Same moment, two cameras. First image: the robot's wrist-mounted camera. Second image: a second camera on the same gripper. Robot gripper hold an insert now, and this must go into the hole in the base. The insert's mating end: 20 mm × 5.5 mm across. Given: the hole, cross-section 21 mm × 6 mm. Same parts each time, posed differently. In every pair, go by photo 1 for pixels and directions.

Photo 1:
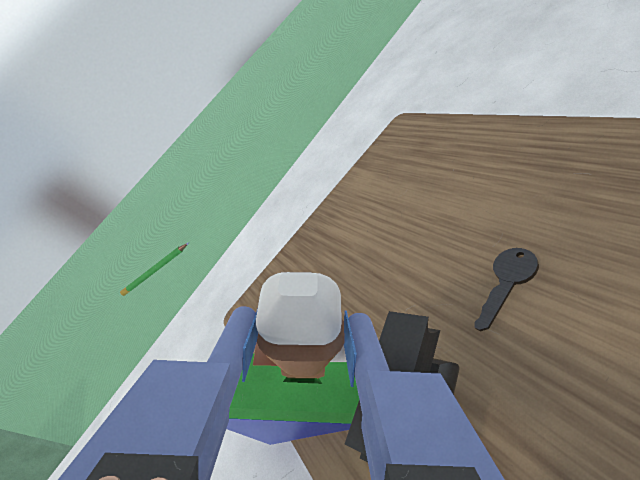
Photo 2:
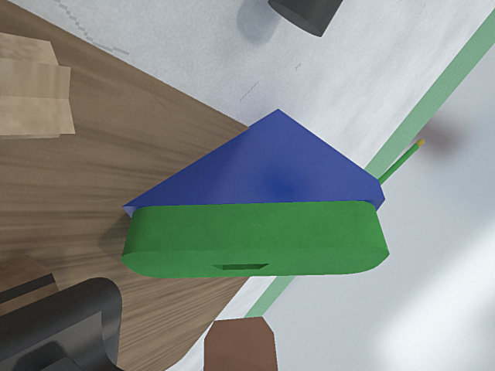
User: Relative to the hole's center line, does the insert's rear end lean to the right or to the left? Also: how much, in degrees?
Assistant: left, 4 deg
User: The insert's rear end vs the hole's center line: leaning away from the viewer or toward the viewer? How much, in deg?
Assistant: 0 deg
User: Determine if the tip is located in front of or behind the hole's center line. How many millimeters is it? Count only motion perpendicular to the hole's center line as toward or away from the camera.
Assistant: in front, 5.7 mm
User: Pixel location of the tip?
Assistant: [303, 373]

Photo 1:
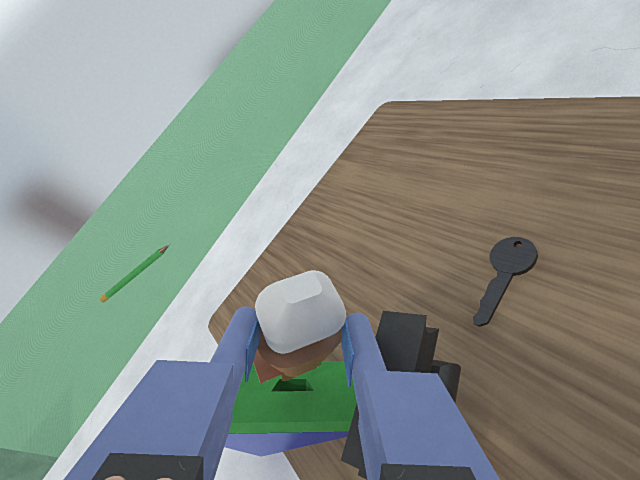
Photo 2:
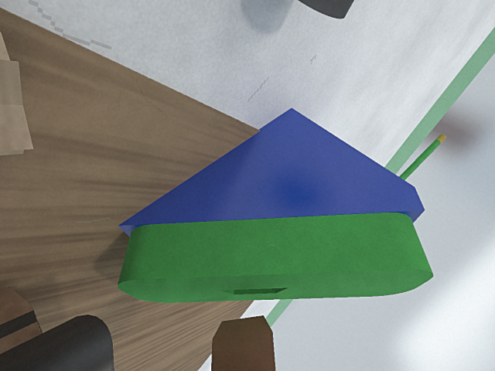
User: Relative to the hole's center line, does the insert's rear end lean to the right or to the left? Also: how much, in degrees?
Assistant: left, 1 deg
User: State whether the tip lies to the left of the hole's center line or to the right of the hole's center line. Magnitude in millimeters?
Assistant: right, 3.1 mm
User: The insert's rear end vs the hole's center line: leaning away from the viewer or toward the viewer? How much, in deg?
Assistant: toward, 2 deg
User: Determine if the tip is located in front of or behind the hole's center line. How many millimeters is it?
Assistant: behind, 4.2 mm
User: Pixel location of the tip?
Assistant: [299, 370]

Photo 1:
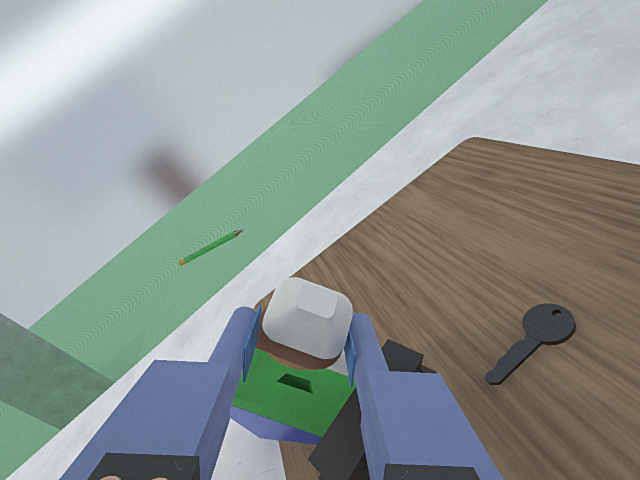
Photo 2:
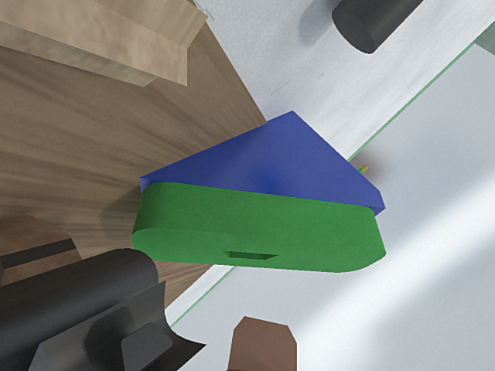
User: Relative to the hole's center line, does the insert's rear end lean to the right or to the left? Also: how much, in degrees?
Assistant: right, 8 deg
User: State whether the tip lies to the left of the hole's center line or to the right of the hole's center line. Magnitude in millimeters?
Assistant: left, 4.5 mm
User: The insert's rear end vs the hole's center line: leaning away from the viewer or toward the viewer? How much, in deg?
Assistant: toward, 9 deg
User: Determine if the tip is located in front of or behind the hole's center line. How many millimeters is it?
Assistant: behind, 2.5 mm
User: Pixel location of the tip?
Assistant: [288, 360]

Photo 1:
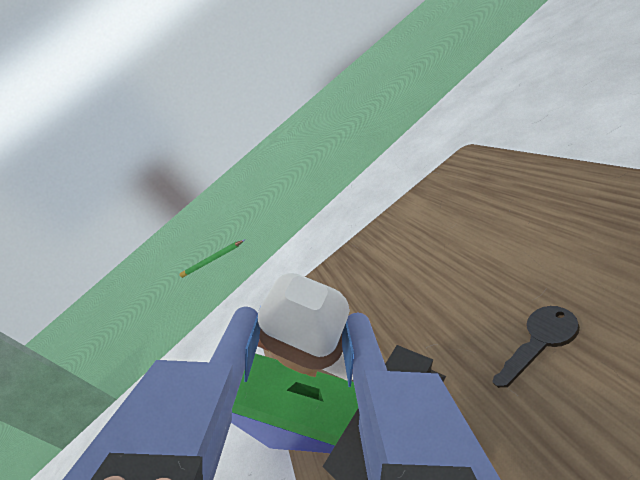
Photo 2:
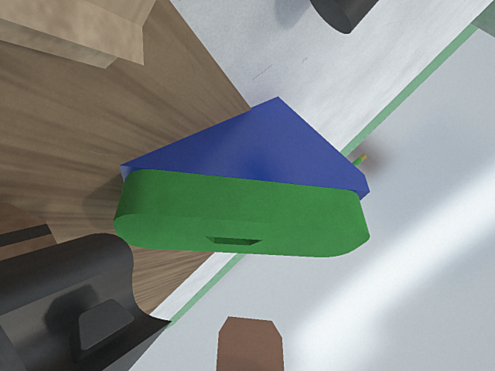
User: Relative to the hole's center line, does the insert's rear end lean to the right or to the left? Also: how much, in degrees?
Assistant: right, 2 deg
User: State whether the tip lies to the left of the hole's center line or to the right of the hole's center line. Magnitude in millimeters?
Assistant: left, 4.8 mm
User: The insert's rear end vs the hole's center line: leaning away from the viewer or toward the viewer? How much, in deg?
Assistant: toward, 6 deg
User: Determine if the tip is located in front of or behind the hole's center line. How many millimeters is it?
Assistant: behind, 1.4 mm
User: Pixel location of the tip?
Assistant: [298, 366]
